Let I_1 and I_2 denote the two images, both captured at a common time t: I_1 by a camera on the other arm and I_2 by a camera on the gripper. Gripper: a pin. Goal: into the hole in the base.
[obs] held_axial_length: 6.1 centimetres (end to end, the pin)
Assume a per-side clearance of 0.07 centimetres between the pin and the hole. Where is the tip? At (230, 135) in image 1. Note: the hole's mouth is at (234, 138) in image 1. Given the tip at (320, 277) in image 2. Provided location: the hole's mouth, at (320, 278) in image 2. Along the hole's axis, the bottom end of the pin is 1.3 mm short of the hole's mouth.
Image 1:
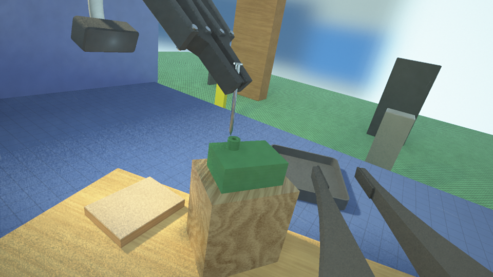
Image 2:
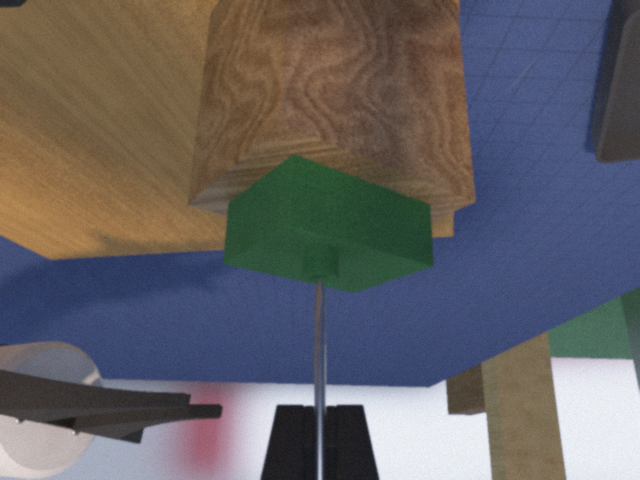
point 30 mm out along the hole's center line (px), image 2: (318, 377)
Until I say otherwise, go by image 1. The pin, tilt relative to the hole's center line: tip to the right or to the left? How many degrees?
2° right
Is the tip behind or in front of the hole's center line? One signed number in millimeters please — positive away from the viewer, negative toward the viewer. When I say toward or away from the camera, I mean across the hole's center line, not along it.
2.2
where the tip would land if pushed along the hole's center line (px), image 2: (320, 273)
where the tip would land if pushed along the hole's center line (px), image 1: (230, 136)
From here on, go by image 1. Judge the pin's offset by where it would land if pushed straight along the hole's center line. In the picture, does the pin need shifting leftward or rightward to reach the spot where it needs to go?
It needs shifting rightward.
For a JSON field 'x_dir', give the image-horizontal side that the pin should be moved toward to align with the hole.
right
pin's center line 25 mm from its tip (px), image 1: (233, 107)
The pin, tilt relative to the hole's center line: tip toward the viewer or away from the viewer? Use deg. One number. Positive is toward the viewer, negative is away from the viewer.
3
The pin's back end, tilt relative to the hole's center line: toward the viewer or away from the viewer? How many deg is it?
3° away
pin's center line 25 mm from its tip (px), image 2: (320, 361)
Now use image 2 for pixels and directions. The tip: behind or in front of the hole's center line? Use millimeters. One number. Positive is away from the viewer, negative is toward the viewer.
-4.4
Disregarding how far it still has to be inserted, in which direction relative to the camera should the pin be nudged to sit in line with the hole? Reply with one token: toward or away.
away
